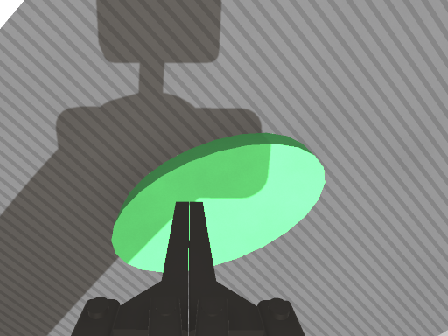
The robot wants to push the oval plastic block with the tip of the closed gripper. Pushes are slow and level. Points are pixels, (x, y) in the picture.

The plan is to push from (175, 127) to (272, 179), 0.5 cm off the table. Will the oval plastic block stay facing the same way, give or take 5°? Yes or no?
No
